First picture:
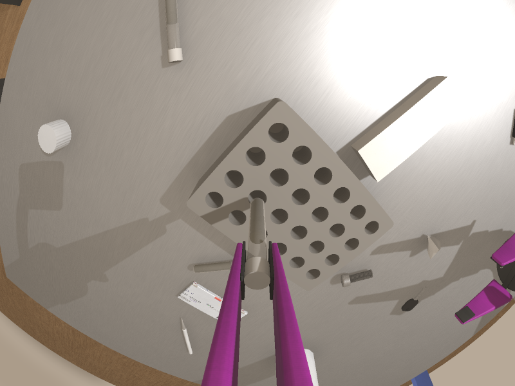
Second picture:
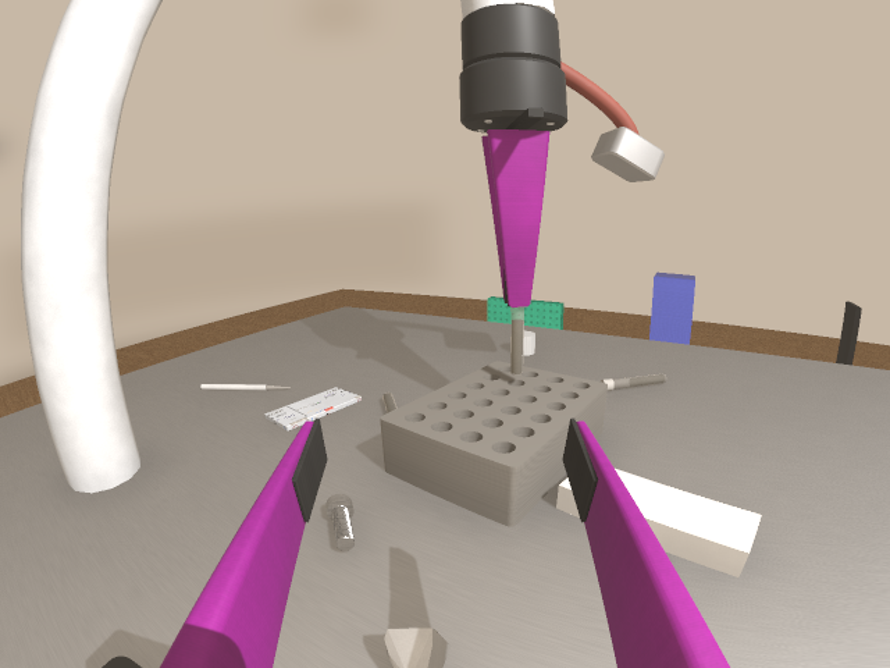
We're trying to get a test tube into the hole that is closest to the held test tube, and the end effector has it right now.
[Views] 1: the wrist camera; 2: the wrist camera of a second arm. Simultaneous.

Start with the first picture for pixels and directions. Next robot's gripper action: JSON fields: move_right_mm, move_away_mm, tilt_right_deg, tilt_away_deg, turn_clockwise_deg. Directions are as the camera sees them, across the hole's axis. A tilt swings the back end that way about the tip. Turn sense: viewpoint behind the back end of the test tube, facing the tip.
{"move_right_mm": 0.0, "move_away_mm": 0.0, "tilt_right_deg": 0, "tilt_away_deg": 0, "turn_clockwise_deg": 0}
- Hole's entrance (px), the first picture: (257, 198)
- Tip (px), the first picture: (257, 203)
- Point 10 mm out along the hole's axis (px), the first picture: (257, 205)
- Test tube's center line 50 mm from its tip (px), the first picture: (257, 248)
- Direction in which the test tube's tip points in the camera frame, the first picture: [0.00, -0.43, 0.90]
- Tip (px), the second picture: (516, 373)
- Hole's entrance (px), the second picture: (516, 382)
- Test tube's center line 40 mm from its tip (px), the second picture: (517, 321)
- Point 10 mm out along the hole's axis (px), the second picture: (516, 370)
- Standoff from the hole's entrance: 7.5 mm
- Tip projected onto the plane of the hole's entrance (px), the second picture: (516, 382)
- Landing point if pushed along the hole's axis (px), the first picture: (257, 198)
